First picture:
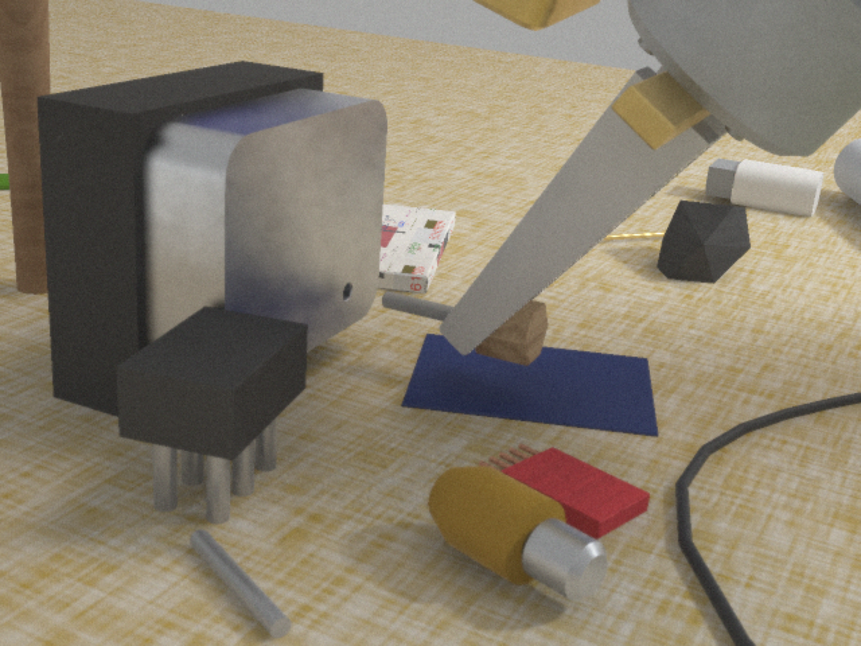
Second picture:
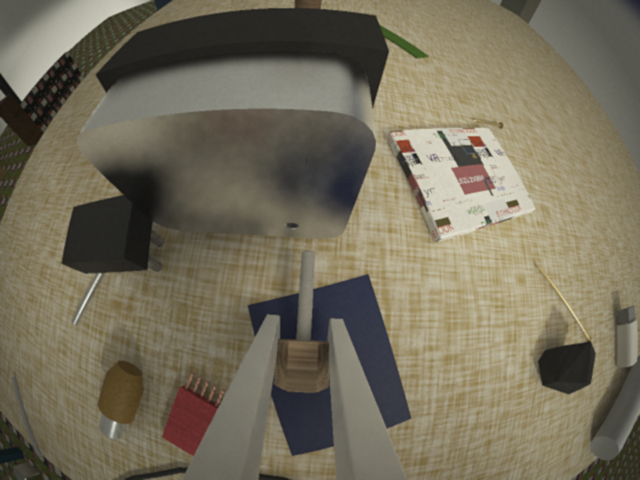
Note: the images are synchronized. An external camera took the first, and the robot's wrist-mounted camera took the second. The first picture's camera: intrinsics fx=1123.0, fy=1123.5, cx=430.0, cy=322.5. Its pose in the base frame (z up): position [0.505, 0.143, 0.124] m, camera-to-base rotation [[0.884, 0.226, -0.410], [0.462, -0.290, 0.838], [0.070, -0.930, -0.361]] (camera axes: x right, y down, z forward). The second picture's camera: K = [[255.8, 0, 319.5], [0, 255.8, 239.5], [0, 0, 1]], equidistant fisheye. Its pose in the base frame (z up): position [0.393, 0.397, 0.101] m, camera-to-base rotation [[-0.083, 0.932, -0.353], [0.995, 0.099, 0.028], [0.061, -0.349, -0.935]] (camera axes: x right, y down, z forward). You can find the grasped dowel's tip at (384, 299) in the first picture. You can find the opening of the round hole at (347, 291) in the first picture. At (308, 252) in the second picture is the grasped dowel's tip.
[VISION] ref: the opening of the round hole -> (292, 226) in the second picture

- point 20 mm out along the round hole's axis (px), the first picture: (413, 307)
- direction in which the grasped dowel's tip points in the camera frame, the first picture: [-0.90, -0.21, 0.38]
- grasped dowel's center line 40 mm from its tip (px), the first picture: (521, 330)
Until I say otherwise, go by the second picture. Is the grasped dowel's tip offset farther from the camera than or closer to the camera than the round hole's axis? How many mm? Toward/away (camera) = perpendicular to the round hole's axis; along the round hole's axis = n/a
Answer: farther, 2 mm
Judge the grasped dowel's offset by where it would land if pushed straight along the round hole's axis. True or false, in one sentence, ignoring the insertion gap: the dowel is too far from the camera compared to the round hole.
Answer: True, it is too far from the camera.
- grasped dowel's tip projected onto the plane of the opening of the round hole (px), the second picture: (309, 229)
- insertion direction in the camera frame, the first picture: [-0.90, -0.21, 0.38]
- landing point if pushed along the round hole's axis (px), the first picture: (358, 293)
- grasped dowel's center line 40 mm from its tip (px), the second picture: (301, 373)
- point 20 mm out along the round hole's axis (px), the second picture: (287, 284)
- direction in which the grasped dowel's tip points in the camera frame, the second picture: [0.04, -0.94, 0.35]
